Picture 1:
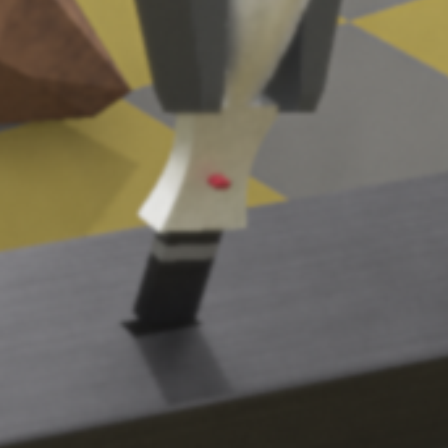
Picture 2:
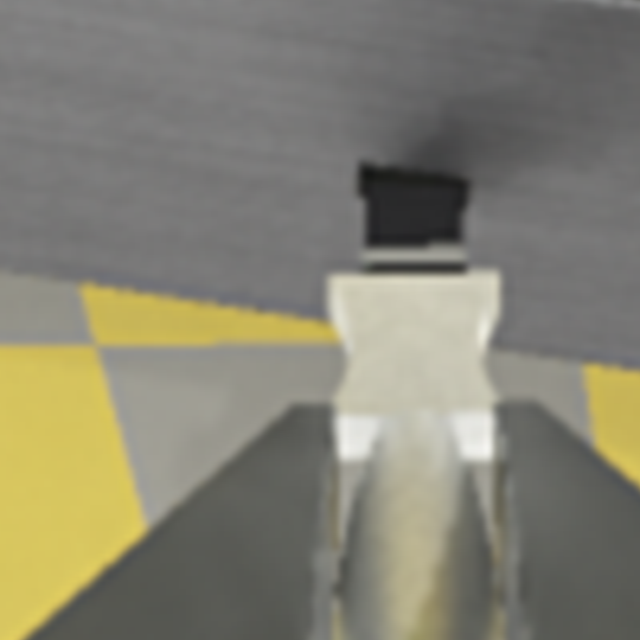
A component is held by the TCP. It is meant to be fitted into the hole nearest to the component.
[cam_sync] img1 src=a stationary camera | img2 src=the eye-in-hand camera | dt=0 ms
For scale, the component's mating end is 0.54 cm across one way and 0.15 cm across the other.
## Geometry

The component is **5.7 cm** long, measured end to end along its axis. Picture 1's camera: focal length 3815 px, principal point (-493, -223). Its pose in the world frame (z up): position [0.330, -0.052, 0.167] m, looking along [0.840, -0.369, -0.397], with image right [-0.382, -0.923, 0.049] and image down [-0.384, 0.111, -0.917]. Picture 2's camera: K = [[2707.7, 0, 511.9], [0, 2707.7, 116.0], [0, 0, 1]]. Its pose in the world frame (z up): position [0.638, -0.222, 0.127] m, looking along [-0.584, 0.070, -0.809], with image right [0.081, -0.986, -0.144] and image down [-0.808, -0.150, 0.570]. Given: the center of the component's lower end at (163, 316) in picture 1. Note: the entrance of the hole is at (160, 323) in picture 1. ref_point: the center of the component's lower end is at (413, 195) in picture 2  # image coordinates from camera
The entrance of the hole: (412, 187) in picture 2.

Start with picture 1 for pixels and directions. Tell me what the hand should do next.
Swing the component's rear end 8 degrees left and 6 degrees toward the camera, pivoting on its leading end. Twist it 4 degrees clockwise, as seen from its rear end. Then push it straight in.

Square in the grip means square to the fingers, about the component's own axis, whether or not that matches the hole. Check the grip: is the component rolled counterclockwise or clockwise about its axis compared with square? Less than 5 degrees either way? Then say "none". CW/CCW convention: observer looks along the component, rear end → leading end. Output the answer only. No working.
none
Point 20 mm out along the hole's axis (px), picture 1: (191, 100)
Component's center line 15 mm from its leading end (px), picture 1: (215, 147)
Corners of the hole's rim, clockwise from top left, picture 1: (120, 322), (186, 310), (201, 324), (134, 337)
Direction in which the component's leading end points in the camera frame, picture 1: [-0.21, 0.92, 0.32]
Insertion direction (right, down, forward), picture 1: [-0.05, 0.92, 0.40]
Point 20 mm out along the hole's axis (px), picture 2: (341, 429)
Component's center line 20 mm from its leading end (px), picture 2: (415, 445)
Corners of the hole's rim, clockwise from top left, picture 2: (359, 162), (469, 179), (466, 212), (357, 195)
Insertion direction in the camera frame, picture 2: [0.14, -0.57, 0.81]
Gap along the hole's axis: 0.6 mm
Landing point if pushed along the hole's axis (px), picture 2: (415, 188)
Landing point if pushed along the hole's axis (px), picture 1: (162, 323)

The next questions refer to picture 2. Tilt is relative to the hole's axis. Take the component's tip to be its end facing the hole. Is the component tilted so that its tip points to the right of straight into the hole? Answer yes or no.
no
